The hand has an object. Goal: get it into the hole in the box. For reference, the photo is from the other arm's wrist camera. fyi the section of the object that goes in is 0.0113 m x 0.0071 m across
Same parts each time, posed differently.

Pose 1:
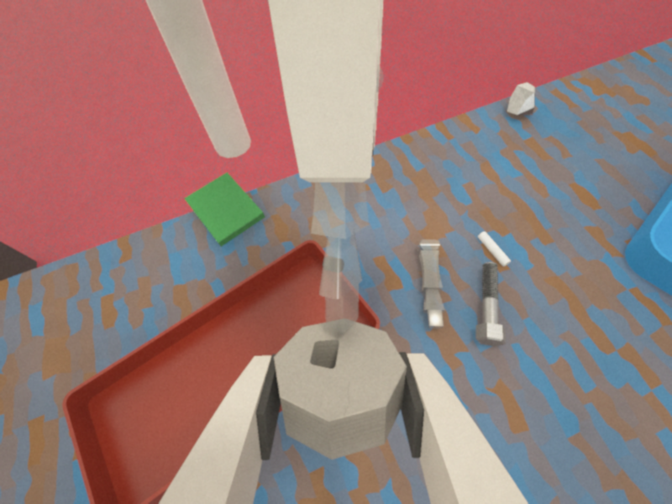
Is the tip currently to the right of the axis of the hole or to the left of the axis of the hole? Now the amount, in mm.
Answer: right, 5.7 mm
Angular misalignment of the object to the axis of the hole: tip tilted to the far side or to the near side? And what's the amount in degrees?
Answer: near side, 8°
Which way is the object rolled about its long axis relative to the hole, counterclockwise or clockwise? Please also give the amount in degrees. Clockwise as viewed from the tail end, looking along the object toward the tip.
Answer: clockwise, 22°
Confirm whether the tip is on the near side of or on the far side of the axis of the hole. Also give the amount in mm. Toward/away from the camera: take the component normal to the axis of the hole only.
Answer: far side, 9.2 mm
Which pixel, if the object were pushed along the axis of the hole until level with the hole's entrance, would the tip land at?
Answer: (341, 331)
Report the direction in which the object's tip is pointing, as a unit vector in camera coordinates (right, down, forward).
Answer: [0.01, 0.94, 0.34]

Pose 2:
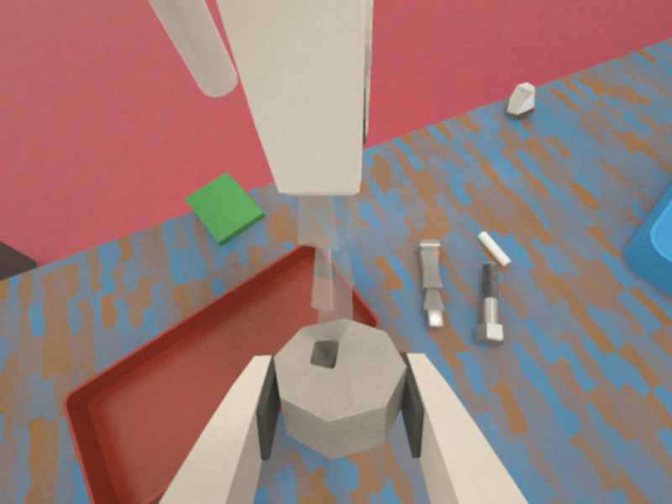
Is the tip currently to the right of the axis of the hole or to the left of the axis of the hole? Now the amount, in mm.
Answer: right, 3.7 mm
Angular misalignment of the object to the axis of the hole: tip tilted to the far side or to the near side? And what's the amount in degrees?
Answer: 0°
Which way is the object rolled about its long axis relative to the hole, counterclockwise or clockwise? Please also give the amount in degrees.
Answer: clockwise, 18°
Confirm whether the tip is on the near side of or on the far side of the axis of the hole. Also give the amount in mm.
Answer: far side, 3.4 mm
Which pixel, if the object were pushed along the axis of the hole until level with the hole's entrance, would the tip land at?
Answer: (336, 344)
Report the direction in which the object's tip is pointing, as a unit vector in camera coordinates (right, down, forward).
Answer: [0.04, 0.88, 0.48]
